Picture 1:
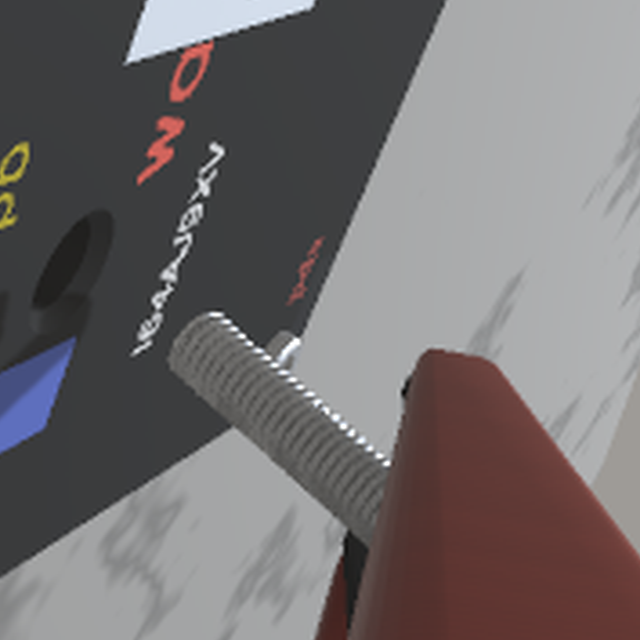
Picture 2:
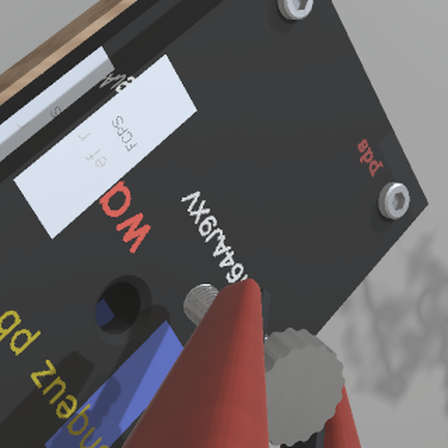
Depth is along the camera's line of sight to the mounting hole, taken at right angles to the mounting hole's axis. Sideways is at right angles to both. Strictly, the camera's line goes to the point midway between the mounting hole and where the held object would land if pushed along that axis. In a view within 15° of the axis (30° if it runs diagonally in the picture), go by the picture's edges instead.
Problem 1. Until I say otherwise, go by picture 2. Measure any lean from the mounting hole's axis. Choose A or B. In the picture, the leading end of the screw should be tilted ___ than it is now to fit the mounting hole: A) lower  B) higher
A

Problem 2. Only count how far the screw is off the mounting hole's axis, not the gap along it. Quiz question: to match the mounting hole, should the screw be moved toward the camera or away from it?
Toward it

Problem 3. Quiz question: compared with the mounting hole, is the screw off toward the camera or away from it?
Away from it

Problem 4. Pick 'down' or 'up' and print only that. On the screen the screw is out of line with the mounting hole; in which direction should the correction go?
down

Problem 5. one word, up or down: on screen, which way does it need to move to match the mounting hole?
down

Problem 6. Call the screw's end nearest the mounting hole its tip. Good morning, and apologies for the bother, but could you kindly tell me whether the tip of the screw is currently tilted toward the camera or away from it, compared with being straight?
Away
